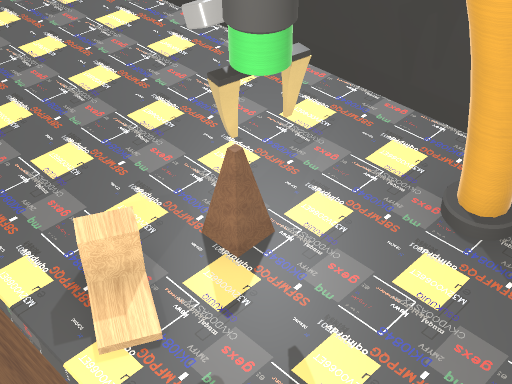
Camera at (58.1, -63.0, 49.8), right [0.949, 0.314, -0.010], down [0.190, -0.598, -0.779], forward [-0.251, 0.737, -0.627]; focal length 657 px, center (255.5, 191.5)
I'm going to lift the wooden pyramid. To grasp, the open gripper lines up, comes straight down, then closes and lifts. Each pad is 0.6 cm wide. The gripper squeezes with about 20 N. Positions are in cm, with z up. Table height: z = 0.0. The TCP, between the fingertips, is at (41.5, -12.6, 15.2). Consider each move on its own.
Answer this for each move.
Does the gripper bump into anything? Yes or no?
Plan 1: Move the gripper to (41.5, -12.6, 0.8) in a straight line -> Yes
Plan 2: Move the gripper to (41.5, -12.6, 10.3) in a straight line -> No
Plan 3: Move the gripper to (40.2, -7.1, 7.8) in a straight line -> Yes
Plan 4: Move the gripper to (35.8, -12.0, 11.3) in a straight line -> No
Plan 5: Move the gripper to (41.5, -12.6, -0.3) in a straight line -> Yes
